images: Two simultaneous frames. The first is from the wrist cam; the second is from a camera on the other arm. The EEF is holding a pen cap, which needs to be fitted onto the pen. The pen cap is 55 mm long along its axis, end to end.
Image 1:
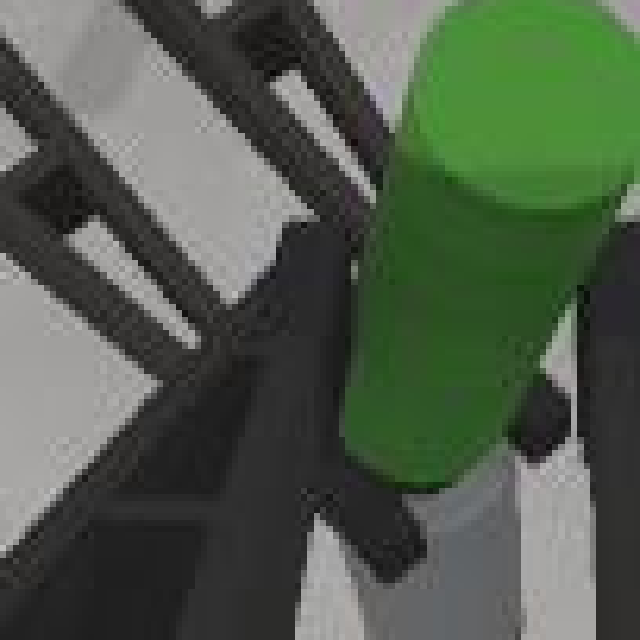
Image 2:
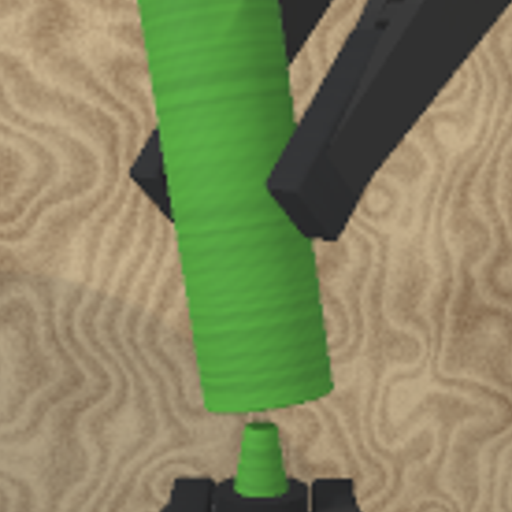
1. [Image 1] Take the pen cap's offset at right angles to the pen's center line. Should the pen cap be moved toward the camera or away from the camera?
away from the camera
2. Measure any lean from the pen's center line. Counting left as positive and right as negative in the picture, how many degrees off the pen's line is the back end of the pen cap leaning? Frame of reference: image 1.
-10°
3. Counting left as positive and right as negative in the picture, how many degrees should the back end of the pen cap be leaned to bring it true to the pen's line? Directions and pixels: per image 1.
10°
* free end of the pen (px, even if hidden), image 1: [402, 365]
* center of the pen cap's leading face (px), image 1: [419, 395]
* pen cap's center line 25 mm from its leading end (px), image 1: [463, 281]
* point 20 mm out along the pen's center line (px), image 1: [387, 280]
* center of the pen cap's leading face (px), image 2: [269, 399]
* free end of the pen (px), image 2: [260, 425]
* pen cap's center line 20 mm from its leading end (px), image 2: [242, 227]
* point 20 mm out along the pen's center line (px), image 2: [260, 251]
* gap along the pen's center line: 0.21 cm
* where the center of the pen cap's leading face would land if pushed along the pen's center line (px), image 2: [269, 417]
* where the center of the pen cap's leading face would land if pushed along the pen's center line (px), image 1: [420, 403]
